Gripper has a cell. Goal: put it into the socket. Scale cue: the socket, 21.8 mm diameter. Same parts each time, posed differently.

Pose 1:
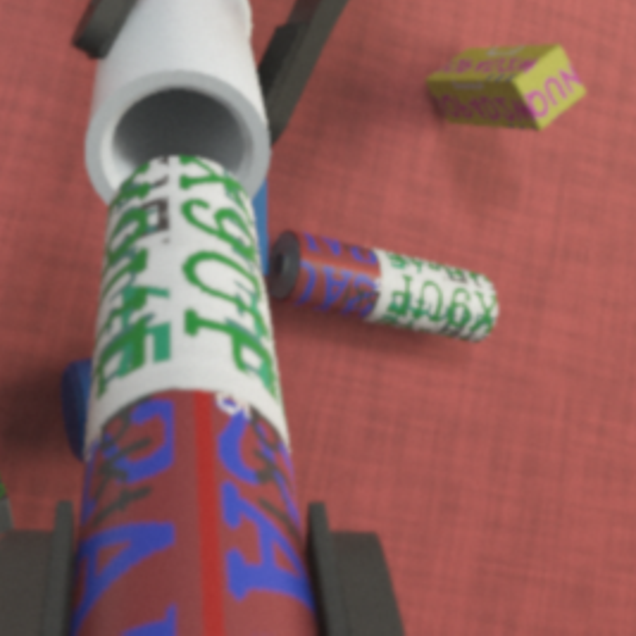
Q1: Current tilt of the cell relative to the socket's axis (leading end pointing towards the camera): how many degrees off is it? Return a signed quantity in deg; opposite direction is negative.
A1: 0

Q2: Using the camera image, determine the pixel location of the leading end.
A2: (179, 219)

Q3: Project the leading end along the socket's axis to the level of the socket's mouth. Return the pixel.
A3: (177, 153)

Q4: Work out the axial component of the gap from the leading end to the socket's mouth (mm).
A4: 17.6

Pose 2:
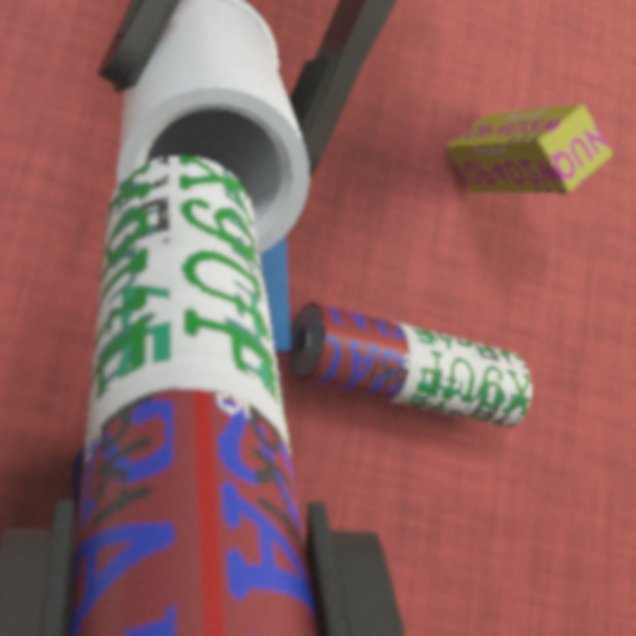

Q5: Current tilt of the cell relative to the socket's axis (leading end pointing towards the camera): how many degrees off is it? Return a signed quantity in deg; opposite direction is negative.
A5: +6

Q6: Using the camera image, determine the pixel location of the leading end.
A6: (179, 219)

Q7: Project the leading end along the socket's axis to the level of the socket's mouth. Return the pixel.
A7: (177, 181)

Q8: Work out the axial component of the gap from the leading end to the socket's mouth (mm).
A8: 11.5

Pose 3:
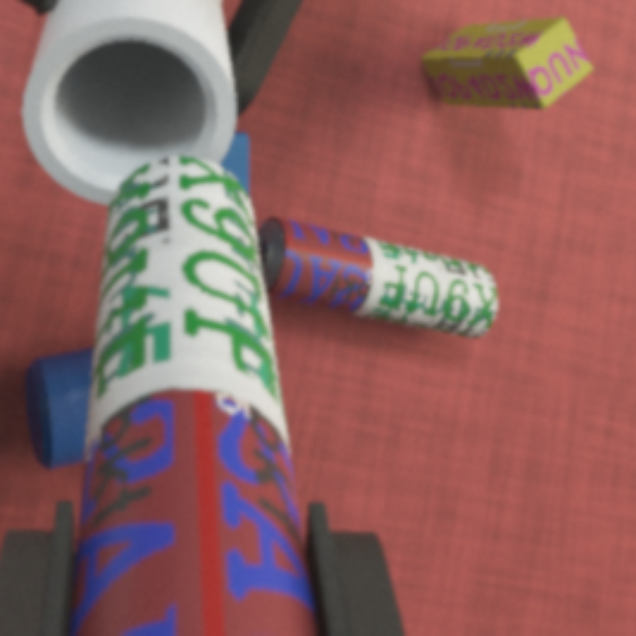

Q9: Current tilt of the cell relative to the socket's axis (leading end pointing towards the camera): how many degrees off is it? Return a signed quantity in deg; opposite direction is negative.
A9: 0

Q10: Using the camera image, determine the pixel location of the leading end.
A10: (179, 219)

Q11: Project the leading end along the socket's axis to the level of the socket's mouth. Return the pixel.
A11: (179, 213)

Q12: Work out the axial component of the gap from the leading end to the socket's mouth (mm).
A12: 1.4
